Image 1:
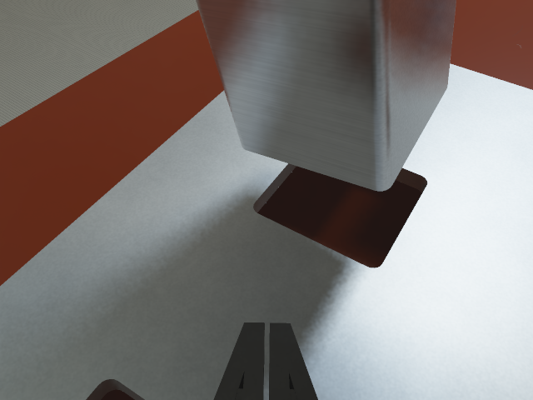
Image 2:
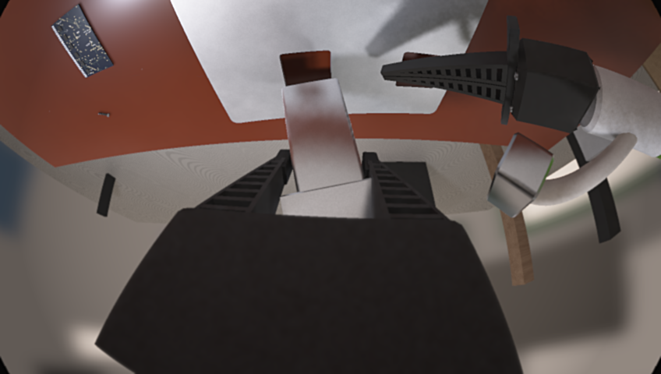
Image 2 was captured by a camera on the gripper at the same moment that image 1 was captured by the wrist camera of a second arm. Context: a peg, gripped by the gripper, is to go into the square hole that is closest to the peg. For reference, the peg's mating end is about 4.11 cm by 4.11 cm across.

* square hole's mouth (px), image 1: (342, 193)
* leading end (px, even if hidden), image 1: (344, 116)
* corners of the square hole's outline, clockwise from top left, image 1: (314, 132), (430, 179), (377, 271), (249, 209)
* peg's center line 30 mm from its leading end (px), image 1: (334, 12)
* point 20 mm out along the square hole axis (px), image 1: (351, 145)
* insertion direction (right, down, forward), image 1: [-0.02, 0.67, 0.74]
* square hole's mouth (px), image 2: (306, 71)
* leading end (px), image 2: (311, 97)
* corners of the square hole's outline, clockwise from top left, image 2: (278, 54), (331, 50), (331, 86), (286, 90)
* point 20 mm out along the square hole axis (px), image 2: (306, 86)
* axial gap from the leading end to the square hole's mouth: 31.2 mm
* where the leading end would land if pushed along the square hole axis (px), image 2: (311, 72)
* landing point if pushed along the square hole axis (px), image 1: (331, 197)
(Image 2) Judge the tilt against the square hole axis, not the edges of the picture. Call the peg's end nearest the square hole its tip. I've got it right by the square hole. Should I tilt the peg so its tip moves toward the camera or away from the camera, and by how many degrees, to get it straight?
Tip away from the camera, 8°
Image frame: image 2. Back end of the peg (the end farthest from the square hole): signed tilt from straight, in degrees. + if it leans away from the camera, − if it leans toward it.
8°
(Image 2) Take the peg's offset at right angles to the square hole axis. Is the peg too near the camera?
No
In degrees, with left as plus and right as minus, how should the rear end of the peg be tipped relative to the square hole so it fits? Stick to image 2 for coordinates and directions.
+9°
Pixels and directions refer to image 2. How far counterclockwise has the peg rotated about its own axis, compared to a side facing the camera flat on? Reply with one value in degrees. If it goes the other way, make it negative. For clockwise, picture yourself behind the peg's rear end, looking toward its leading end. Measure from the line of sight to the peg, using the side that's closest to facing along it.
-3
